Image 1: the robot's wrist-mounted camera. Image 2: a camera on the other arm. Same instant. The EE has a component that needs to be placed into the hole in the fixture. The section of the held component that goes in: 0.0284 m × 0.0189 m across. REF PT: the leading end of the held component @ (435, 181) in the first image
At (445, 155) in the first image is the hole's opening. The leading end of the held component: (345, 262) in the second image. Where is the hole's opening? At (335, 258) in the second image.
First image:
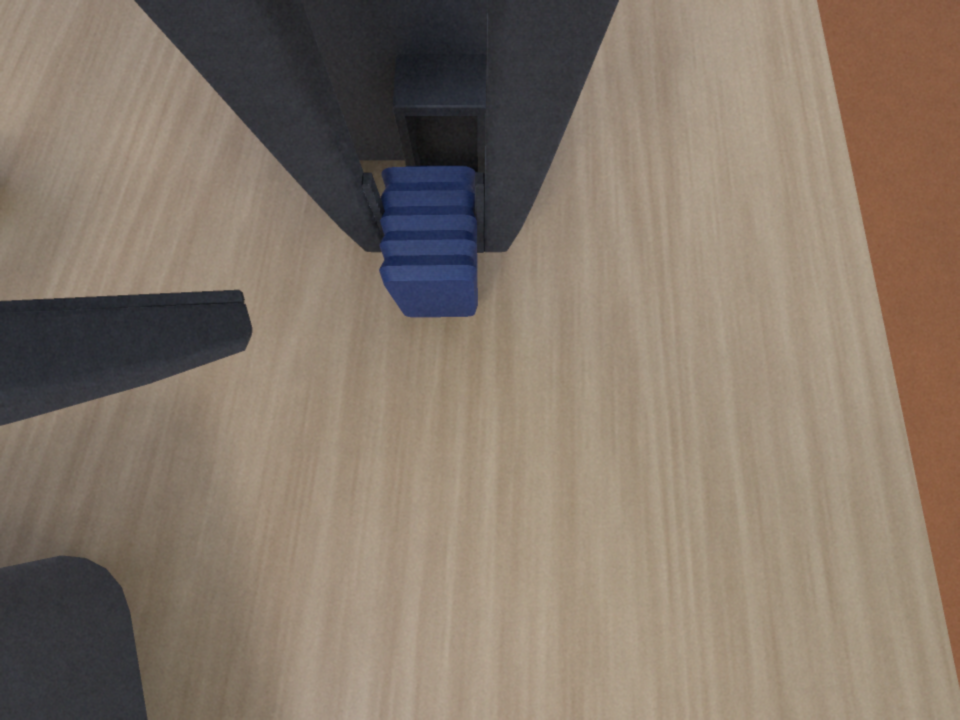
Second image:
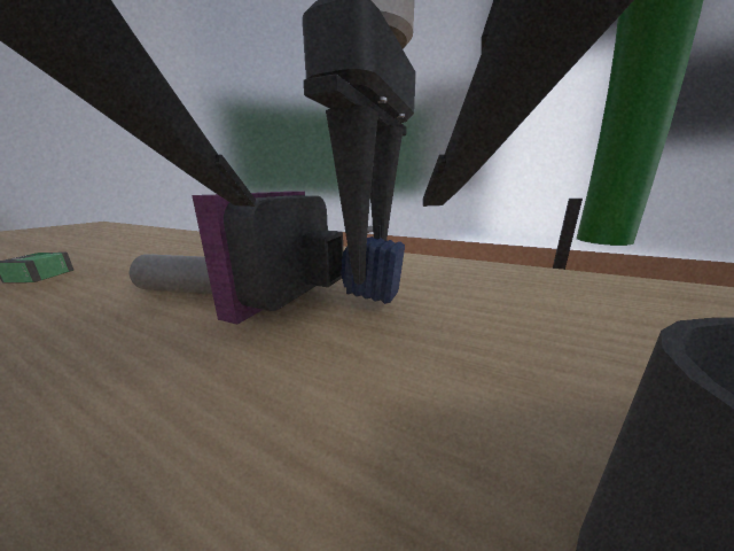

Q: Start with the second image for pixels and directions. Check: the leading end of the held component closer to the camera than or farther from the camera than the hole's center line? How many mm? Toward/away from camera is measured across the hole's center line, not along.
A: 2.6 mm closer
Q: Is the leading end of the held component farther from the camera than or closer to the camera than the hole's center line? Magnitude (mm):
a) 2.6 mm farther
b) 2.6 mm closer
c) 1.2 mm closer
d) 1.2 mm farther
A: b
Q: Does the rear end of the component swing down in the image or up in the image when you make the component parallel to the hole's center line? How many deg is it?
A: 5° up
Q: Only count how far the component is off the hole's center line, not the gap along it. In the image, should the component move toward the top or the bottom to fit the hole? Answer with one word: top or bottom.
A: top
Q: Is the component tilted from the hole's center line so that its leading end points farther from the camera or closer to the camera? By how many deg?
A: 3° closer
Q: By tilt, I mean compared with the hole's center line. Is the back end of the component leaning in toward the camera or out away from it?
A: away
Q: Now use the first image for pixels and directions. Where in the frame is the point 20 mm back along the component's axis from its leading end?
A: (434, 244)
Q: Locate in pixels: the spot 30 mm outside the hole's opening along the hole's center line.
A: (443, 243)
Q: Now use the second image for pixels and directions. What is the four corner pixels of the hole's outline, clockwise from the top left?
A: (327, 241), (341, 235), (342, 274), (329, 282)
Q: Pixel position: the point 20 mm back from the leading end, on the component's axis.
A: (372, 267)
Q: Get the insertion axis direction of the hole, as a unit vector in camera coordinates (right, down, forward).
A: [-0.93, -0.12, 0.36]
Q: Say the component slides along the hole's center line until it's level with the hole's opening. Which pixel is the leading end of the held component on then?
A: (333, 260)
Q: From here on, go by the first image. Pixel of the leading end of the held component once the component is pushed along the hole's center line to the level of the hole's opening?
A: (435, 157)
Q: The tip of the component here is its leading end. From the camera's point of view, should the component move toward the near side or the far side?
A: Toward the near side.
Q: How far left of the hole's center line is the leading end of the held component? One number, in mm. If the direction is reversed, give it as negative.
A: 2.9
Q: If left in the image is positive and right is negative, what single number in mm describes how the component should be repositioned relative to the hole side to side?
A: -2.9 mm
